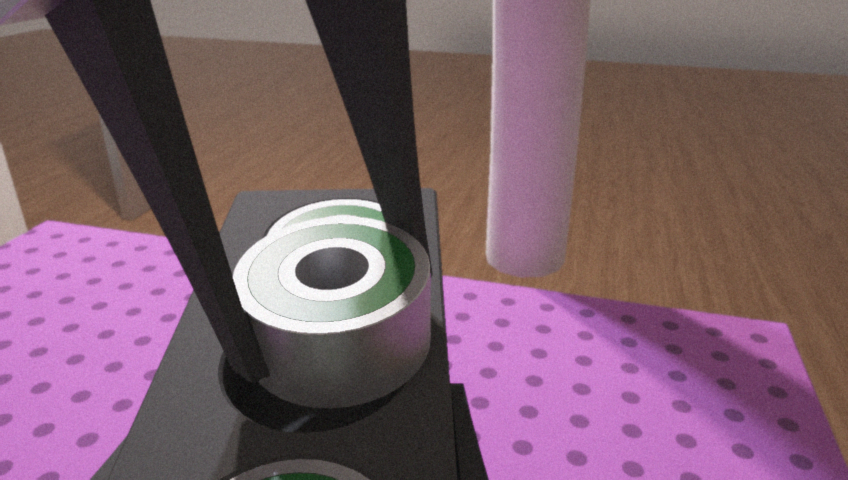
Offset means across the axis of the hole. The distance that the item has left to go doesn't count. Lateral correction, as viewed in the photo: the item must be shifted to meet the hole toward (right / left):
Left
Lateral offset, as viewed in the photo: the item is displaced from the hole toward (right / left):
Right
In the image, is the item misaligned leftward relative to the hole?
No
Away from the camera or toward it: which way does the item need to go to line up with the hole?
toward
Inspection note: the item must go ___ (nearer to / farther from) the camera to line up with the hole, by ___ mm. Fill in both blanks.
Nearer to, 4 mm
